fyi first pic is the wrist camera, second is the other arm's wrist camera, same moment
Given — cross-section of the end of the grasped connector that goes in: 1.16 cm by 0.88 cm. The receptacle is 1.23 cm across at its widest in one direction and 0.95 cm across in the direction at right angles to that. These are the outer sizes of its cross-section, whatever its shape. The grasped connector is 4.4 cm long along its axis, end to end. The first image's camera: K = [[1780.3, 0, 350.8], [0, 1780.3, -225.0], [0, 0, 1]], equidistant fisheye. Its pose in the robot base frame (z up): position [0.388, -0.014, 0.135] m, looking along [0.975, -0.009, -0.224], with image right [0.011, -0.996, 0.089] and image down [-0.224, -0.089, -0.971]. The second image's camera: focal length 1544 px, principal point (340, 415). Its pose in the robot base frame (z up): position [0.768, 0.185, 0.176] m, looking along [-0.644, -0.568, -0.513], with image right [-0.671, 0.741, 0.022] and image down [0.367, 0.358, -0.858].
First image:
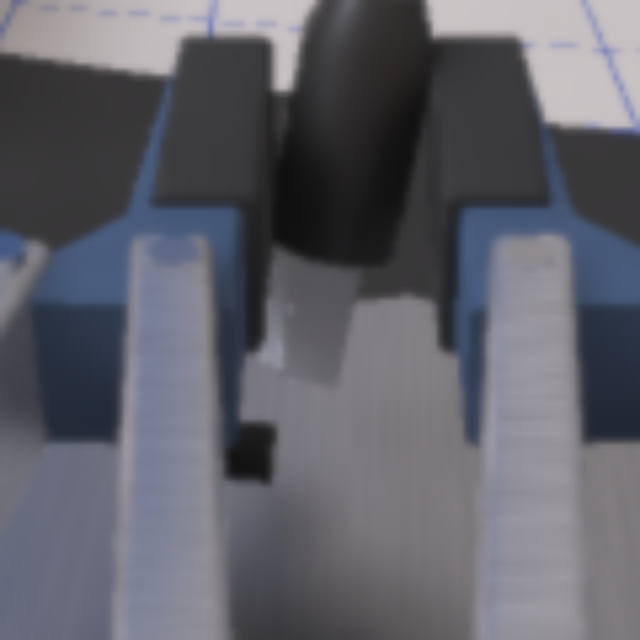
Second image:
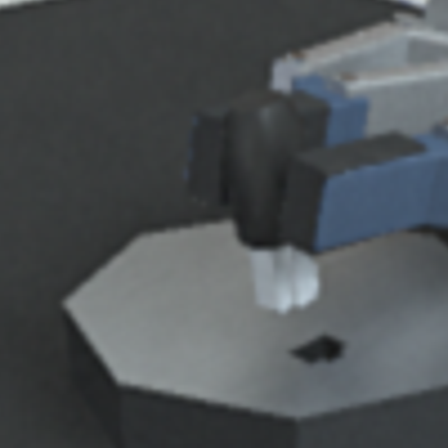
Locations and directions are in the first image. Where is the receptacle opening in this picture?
(242, 450)
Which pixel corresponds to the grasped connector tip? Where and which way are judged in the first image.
(307, 361)
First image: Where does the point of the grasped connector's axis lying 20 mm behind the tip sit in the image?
(339, 195)
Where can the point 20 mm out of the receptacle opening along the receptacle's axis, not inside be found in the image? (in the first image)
(254, 298)
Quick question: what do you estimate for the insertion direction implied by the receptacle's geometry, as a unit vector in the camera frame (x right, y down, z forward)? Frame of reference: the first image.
[-0.09, 0.97, 0.22]
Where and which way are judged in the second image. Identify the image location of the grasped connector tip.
(288, 297)
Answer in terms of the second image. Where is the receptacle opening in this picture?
(318, 348)
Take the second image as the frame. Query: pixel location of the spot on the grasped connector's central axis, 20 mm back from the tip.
(274, 210)
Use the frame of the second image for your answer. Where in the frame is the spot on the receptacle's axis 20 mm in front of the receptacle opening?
(319, 263)
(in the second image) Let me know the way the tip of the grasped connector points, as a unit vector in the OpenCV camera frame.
[0.12, 0.84, 0.53]
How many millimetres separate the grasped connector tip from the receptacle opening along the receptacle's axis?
11 mm
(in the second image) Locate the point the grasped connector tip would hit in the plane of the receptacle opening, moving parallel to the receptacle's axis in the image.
(288, 343)
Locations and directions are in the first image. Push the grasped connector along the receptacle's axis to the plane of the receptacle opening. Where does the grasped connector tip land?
(299, 442)
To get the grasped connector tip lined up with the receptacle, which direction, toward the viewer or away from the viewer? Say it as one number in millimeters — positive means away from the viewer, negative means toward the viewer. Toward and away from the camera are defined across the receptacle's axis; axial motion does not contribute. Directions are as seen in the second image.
-2
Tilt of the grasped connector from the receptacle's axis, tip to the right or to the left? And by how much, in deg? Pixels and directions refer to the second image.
8 deg right
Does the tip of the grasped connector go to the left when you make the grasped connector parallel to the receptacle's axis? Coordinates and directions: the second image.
yes
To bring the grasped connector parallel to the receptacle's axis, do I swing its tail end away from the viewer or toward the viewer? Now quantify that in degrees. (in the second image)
1 deg away
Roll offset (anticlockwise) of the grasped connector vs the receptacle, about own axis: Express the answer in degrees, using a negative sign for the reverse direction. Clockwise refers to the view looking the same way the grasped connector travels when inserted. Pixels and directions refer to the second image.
1
